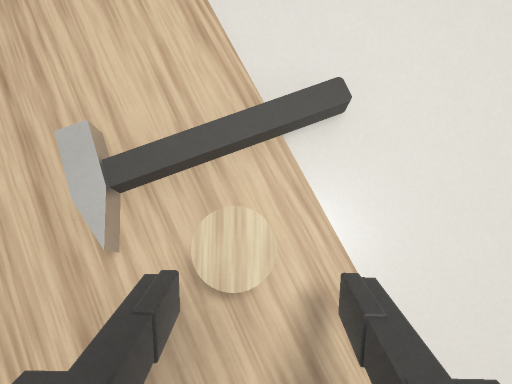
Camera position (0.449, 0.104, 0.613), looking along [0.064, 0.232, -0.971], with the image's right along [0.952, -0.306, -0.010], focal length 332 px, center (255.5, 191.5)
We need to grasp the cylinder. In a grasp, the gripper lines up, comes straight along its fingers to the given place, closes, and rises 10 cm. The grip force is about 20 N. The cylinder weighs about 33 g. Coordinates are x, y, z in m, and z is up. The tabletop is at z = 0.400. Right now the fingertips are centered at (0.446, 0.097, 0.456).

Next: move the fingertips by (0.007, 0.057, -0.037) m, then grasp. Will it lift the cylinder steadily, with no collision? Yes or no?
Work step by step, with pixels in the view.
Open fingertips: (181, 190) and (300, 191)
Their height above the table: 0.019 m
Way in: clear.
The fingers overlap it by 0.020 m from their tips.
They meet a corner or a slope.
That's too steep for friction to hold.
Answer: No

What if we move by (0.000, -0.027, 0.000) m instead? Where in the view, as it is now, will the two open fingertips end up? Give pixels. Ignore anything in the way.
(195, 353) and (362, 356)

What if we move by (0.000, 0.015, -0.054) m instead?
(193, 263) and (310, 264)

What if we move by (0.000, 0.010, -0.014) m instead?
(181, 270) and (325, 272)

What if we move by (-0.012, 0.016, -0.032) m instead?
(165, 266) and (295, 268)
